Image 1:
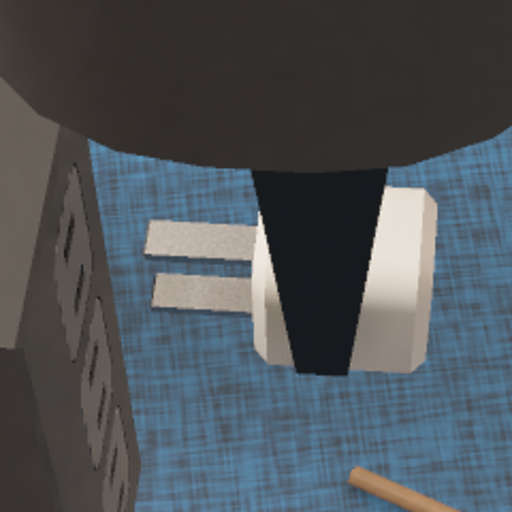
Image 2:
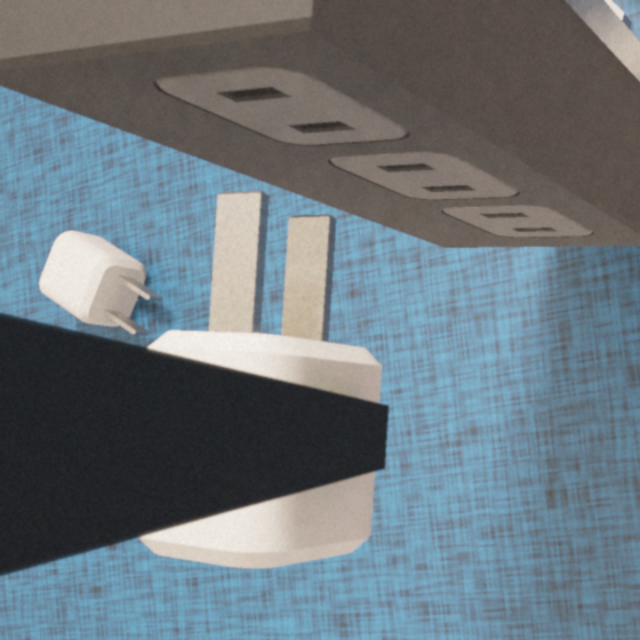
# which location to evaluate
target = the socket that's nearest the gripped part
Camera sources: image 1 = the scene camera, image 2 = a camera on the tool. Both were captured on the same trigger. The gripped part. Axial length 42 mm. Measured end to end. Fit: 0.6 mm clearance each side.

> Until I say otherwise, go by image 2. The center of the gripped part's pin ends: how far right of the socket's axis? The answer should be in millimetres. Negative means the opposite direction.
0
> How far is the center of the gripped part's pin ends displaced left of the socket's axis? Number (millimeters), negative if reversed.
0
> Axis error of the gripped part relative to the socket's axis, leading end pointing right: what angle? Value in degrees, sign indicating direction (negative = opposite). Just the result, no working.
0
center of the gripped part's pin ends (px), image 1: [149, 266]
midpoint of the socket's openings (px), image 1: [74, 264]
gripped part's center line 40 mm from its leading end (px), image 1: [416, 282]
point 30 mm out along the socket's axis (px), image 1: [272, 276]
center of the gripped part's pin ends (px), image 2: [280, 204]
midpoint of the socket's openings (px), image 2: [289, 111]
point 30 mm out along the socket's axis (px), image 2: [273, 357]
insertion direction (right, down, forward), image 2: [0.07, -1.00, 0.00]
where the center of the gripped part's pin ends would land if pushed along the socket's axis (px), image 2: [286, 110]
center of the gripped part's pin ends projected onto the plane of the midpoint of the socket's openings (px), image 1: [74, 262]
